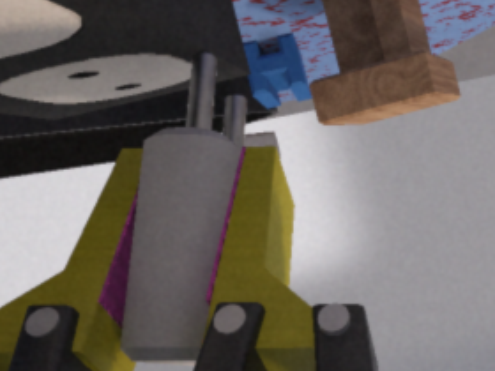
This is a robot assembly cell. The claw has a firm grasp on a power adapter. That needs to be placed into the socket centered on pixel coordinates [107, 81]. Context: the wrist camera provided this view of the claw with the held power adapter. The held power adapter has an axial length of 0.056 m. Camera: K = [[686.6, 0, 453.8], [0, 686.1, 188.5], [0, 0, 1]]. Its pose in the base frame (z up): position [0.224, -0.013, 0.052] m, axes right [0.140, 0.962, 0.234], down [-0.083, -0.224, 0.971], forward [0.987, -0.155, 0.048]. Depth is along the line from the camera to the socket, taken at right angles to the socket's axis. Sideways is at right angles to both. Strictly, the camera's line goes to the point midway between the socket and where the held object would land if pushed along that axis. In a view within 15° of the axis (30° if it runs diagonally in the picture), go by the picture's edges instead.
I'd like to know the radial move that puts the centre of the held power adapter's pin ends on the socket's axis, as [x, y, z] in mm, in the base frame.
[-7.3, -19.6, 0.0]
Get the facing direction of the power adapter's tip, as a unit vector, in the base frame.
[0.35, 0.16, -0.92]
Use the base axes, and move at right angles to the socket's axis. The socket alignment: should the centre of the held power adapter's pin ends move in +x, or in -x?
-x
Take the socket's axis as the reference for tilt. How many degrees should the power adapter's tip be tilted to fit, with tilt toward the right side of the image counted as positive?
-17.9°
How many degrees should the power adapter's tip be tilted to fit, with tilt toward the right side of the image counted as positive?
-17.9°
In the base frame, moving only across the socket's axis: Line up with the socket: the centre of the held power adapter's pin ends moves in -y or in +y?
-y
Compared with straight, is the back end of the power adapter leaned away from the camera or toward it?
Toward the camera
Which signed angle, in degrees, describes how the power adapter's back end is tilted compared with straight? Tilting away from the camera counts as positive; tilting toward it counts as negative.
-13.8°
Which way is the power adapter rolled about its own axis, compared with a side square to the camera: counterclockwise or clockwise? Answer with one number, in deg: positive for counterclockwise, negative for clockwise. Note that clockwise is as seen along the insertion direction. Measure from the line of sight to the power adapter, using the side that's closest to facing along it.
20.1
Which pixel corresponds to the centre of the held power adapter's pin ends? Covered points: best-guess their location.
[222, 78]
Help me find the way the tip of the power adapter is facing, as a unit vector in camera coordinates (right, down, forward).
[-0.01, -0.96, 0.27]
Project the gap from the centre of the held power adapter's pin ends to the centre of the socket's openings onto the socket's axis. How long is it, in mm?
3.8 mm
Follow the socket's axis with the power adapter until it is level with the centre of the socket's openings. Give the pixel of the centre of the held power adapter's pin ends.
[217, 59]
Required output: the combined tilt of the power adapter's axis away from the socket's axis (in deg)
22.5°
